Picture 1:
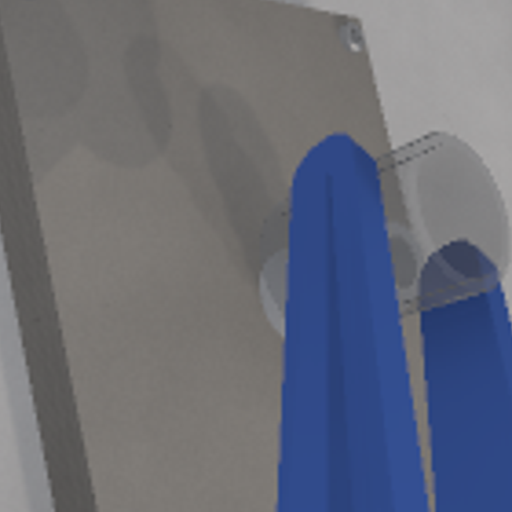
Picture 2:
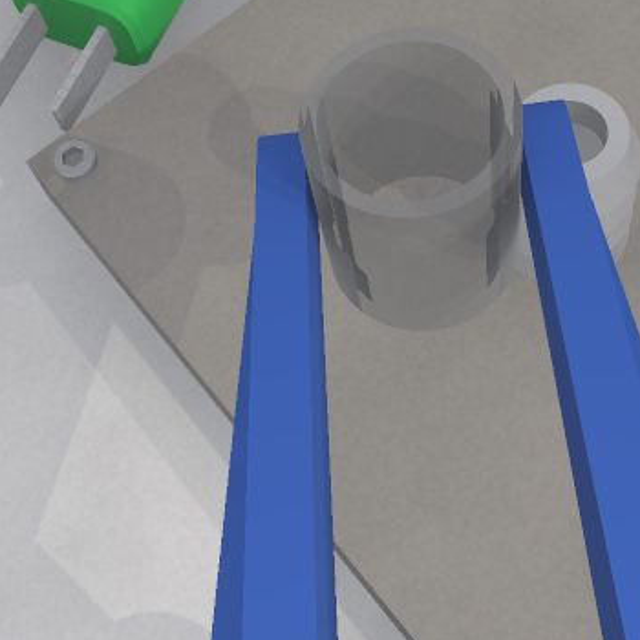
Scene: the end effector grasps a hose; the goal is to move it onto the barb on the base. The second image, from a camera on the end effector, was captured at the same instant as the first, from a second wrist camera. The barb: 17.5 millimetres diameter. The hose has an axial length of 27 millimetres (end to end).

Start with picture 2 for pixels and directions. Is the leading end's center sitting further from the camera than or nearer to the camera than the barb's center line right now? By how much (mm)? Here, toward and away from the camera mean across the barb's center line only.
15 mm nearer
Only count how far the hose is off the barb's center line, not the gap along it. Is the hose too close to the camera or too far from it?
Too close
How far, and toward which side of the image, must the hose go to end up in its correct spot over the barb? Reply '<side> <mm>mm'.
right 17mm
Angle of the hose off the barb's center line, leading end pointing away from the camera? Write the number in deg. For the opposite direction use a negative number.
-1
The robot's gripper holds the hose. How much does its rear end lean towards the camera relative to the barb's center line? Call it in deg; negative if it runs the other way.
-1
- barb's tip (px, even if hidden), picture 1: (399,261)
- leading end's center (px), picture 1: (312,267)
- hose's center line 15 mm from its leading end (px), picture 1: (391,237)
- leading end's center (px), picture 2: (423,245)
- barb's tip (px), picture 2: (569,132)
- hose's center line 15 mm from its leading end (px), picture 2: (416,179)
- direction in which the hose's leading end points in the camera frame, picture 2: [0.15, 0.45, 0.88]
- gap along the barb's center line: 1 mm
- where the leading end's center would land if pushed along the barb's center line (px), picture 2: (423,249)
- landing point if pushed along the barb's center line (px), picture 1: (306,269)
